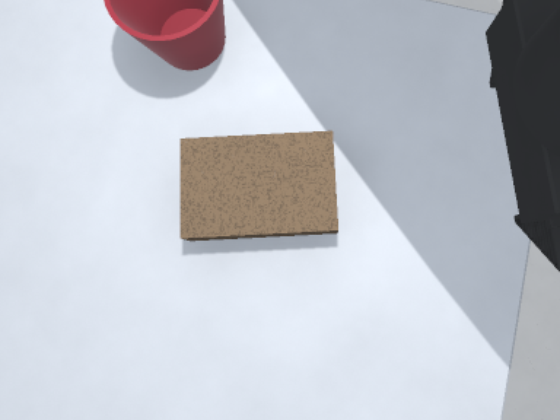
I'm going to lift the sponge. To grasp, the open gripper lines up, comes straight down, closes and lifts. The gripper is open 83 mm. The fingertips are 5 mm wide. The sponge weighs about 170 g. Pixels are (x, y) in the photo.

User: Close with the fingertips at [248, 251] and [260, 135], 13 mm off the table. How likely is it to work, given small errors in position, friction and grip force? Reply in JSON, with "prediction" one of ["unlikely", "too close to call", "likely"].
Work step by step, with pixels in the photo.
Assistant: Way in: clear.
The fingers overlap it by 17 mm from their tips.
Width at the pads: 69 mm
Once gripped, the pads press on it about 5° from head-on.
Weight: about 170 g
Center of mass: [260, 186], 4 mm horizontally from the middle of where it's gripped
The pads can hold that.
Answer: {"prediction": "likely"}
